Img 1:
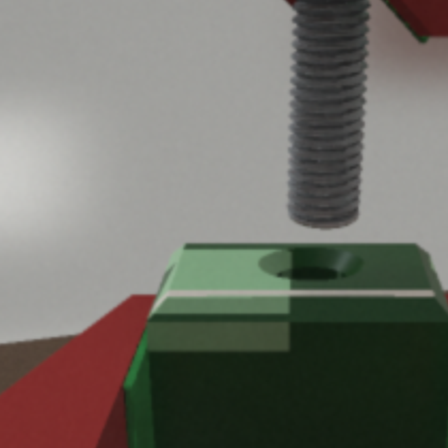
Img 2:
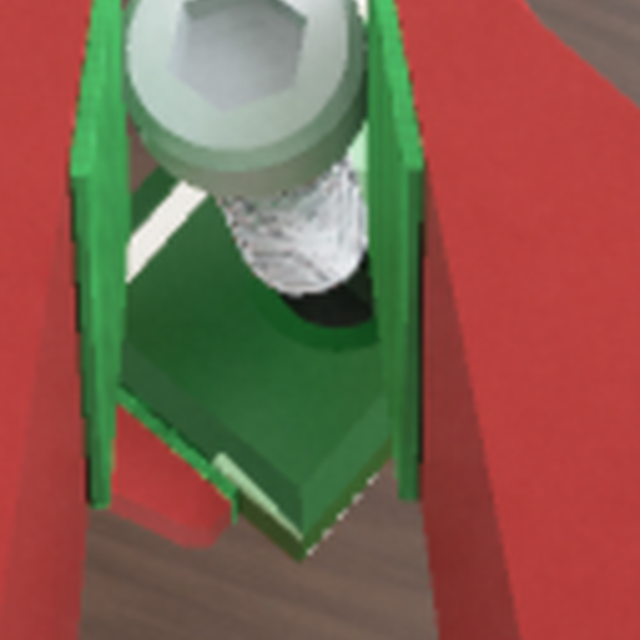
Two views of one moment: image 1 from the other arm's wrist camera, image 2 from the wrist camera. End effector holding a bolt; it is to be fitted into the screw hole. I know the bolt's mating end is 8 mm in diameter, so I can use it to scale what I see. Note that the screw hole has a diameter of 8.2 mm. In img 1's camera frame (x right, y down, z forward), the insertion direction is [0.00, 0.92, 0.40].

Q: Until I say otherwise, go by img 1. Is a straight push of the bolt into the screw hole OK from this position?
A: Not yet. Swing the bolt's back end 7.9° further from the camera, pivoting on its tip. Shift the bolt 0.13 cm to the left and 0.17 cm further from the camera. Then push it straight in.
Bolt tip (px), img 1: (323, 215)
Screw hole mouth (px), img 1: (311, 263)
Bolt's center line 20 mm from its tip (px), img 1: (330, 34)
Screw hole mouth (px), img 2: (337, 258)
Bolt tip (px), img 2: (304, 232)
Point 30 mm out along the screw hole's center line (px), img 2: (355, 125)
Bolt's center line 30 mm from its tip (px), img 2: (238, 47)
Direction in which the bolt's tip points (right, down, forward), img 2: [0.11, 0.35, 0.93]
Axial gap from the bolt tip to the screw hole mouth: 0.60 cm
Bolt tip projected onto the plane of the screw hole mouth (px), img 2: (302, 255)
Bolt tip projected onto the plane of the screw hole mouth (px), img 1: (322, 268)
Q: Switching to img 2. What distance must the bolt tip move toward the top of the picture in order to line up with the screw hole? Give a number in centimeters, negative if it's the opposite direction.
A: -0.02
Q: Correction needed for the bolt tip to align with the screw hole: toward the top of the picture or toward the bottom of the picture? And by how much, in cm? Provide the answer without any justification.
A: Down, 0.02 cm
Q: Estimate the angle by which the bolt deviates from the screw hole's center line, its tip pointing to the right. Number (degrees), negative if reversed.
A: 7.0
